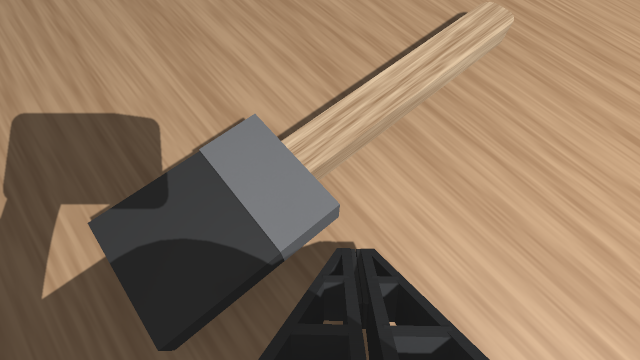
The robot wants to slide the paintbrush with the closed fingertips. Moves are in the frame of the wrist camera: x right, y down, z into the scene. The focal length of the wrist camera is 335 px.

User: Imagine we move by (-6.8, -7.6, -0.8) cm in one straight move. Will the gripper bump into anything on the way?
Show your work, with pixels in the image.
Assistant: Path of the gripper's tip: (354, 259) to (143, 27)
Height above the table: 0.7 cm to 4.8 cm
After 1.5 cm, a finger hits the paintbrush at (308, 229).
Answer: Yes.

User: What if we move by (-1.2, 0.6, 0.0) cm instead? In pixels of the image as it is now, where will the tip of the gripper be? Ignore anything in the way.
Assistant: (319, 277)

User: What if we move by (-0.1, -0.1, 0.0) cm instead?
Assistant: (351, 257)

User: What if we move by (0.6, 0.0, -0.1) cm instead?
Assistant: (372, 260)
